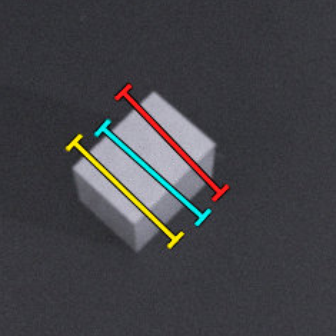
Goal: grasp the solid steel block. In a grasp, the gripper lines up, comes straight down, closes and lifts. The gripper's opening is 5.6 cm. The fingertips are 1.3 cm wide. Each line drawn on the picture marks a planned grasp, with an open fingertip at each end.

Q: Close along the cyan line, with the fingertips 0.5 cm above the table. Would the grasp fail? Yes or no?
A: No
